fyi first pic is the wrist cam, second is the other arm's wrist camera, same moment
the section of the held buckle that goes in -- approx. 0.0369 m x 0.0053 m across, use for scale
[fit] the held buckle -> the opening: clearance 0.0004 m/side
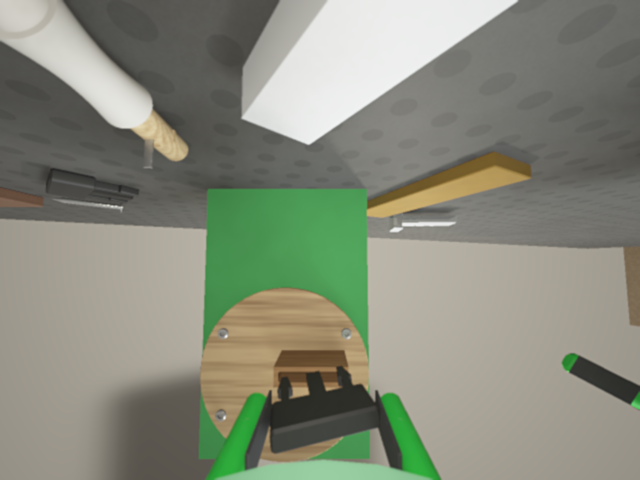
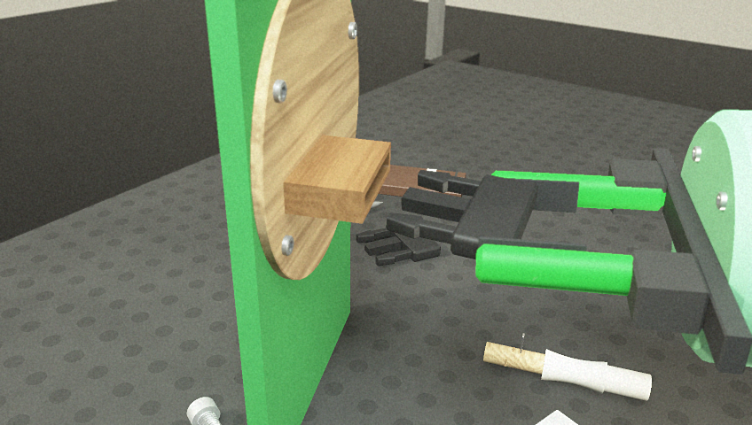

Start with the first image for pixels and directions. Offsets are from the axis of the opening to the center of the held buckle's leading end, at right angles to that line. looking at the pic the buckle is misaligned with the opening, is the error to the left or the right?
to the right
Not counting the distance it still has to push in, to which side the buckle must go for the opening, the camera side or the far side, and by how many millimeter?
To the far side, 5.1 mm.
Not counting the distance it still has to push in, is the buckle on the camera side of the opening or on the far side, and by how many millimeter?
On the camera side, 5.1 mm.
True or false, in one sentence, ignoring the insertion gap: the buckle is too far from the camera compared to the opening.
False, it is not too far from the camera.
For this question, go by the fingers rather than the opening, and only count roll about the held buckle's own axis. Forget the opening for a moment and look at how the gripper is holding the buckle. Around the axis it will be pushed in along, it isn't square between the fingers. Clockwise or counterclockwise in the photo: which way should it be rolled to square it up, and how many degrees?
clockwise, 6 degrees
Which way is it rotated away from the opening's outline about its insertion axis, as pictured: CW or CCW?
CCW
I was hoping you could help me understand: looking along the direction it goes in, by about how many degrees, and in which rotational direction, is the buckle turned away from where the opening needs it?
6° counterclockwise
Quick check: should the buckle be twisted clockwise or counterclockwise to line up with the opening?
clockwise
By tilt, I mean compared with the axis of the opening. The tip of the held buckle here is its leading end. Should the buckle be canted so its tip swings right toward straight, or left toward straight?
Right
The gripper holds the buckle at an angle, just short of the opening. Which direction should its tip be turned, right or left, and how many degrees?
Right, 10 degrees
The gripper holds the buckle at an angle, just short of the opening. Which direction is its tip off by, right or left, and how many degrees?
Left, 10 degrees
